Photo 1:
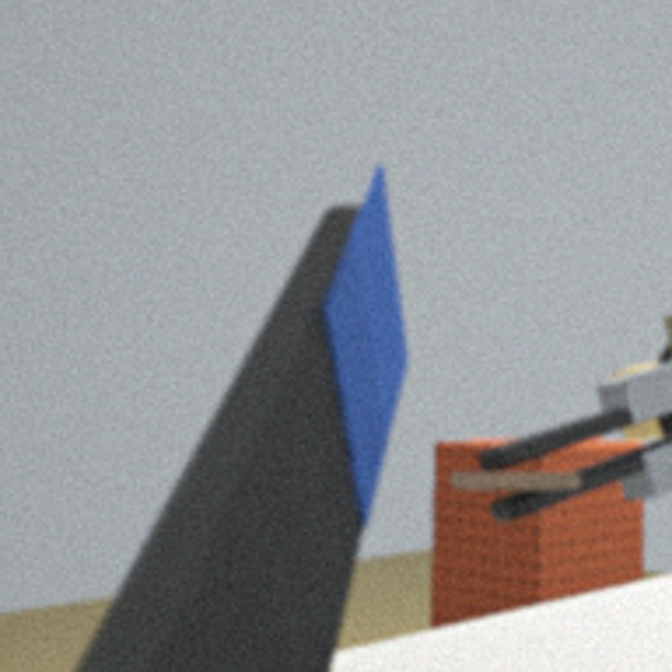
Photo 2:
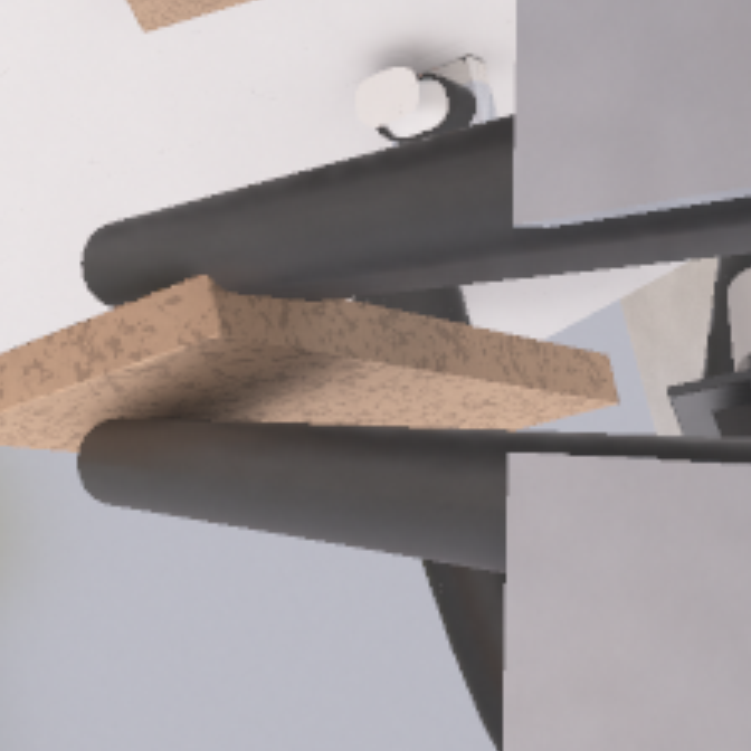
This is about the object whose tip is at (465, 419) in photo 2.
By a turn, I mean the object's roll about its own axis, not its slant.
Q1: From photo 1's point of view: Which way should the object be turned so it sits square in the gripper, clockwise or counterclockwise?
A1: counterclockwise

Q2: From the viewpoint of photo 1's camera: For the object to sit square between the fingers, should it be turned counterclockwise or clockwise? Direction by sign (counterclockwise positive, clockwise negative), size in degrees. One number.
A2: 15.5

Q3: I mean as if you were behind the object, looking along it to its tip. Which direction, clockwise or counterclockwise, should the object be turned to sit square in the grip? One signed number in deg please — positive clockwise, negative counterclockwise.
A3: 15.5

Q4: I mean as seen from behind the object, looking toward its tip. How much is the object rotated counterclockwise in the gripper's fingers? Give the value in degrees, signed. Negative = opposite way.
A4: 15.5
